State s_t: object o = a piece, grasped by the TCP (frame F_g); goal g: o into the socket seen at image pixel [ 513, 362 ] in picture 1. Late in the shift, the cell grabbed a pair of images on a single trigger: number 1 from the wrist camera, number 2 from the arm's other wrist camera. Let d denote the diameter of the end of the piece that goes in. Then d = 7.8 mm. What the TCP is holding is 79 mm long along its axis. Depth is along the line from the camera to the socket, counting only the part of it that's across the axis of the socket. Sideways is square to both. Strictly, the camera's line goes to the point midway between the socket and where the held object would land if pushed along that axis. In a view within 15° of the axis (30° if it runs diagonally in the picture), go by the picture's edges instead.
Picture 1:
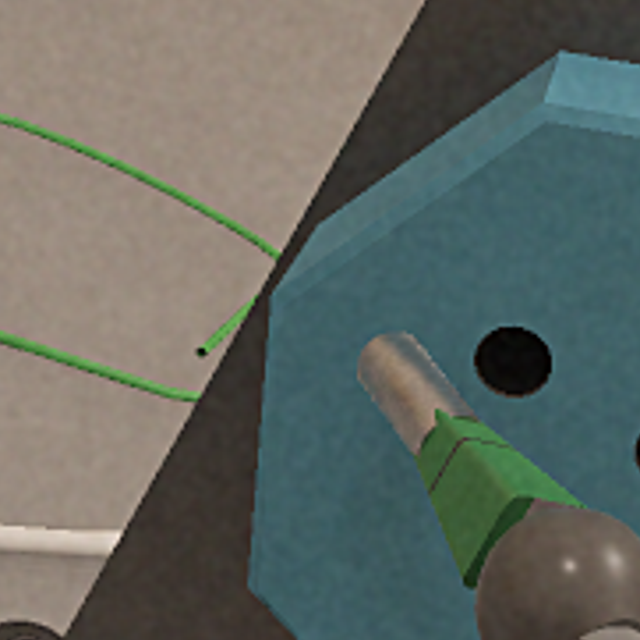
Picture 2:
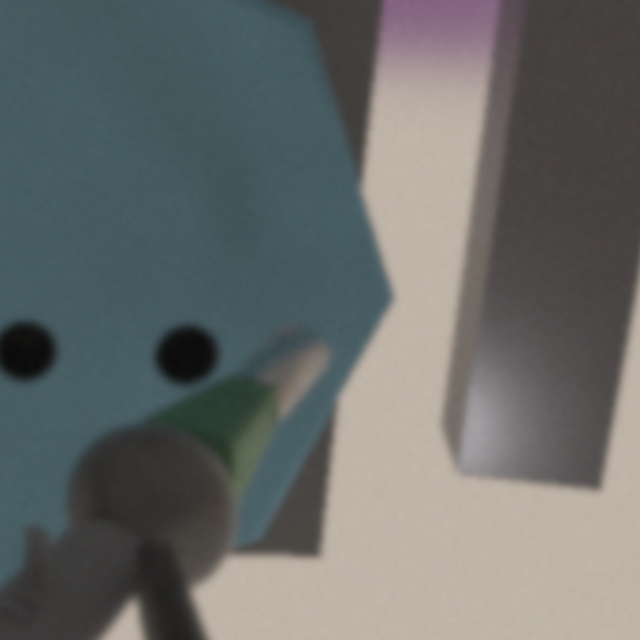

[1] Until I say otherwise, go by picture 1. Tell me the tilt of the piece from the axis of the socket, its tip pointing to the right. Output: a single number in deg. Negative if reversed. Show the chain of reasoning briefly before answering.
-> Tip at (387, 360)
30 mm back along its center line: (506, 517)
If it were straight, that would be at (332, 486)
The difference has a component of 175.1 px to the right
At about 10.37 px/mm, that's 175.1 / 10.37 = 16.9 mm
Its back end leans asin(16.9 / 30) = 34° that way, so its tip points to the left
=> -34

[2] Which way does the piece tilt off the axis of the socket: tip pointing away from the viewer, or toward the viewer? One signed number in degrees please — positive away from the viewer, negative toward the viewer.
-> -1

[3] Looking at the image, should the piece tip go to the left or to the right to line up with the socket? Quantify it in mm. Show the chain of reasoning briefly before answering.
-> Tip at (387, 360), socket at (513, 362)
Gap along the axis ≈ 7.7 mm
Pushed straight in, it lands at (399, 333)
Its miss has a component of 116.8 px to the left
Scale that way ≈ 8.61 px/mm
Offset = 116.8 / 8.61 = 13.6 mm
=> 13.6 mm right
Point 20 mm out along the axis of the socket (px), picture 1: (493, 438)
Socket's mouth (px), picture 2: (186, 355)
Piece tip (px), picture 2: (299, 350)
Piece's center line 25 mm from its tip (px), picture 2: (221, 433)
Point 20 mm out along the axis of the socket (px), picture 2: (213, 414)
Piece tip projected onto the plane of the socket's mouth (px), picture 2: (285, 330)

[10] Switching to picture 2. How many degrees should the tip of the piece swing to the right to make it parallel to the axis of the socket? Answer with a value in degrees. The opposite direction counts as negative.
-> -31

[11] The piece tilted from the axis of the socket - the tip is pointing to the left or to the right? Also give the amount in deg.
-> 31° right
